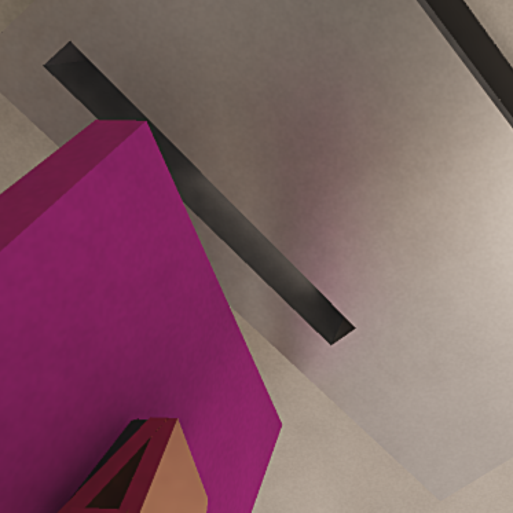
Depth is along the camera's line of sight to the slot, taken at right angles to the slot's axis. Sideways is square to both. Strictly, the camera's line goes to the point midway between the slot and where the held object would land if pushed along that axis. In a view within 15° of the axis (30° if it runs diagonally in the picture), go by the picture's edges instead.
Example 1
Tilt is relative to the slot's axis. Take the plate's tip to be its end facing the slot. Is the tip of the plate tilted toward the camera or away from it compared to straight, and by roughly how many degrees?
Toward the camera, 14°
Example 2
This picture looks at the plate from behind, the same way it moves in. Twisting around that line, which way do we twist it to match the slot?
Counterclockwise.
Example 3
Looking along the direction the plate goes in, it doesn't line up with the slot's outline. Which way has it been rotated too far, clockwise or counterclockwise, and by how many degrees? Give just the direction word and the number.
clockwise 37
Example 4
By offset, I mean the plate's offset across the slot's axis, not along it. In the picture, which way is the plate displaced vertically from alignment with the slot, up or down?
Down
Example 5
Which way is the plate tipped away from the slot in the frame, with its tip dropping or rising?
rising
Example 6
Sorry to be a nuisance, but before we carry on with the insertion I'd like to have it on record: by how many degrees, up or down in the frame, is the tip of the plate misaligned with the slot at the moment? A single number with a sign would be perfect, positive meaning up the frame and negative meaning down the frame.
+12°
